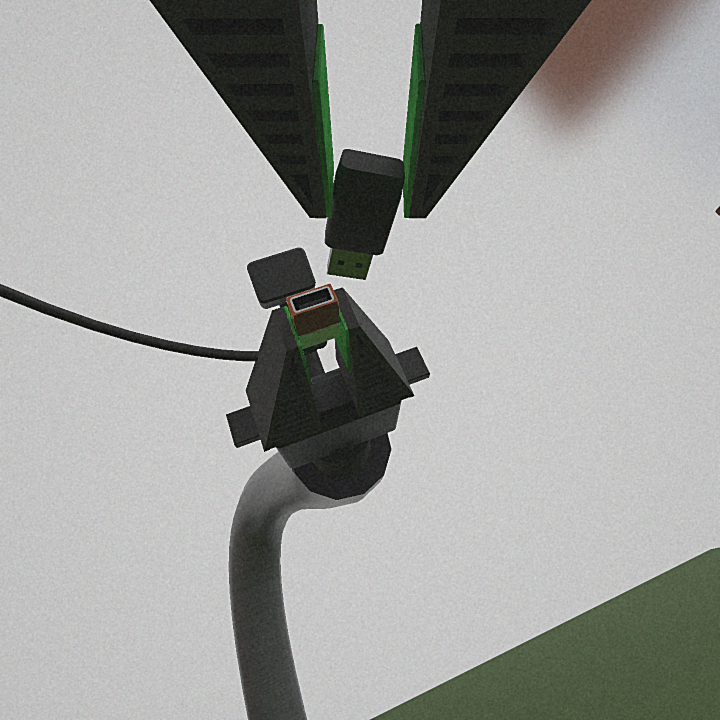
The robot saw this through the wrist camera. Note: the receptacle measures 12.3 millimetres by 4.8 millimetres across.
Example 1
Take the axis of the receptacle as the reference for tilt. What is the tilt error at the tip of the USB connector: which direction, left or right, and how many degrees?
Left, 13.4°

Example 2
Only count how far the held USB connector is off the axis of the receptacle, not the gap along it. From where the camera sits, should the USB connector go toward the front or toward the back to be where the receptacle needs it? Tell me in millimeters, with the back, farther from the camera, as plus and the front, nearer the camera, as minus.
-0.9 mm

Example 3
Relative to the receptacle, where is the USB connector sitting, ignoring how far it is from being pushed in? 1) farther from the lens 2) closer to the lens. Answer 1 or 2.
1

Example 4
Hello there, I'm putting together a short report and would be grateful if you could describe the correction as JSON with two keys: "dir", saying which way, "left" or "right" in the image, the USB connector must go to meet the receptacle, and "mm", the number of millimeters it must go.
{"dir": "left", "mm": 11.7}

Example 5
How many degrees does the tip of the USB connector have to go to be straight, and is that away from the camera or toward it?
7.8°, away from the camera

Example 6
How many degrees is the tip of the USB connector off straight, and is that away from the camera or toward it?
7.8°, toward the camera

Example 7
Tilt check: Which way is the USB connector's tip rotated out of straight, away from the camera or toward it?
The tip is rotated 7.8° toward the camera.

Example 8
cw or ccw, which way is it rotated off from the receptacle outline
cw

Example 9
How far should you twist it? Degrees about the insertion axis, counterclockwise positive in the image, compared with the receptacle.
+21.9

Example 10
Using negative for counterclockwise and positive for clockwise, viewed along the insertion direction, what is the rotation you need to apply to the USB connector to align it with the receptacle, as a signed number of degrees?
-21.9°
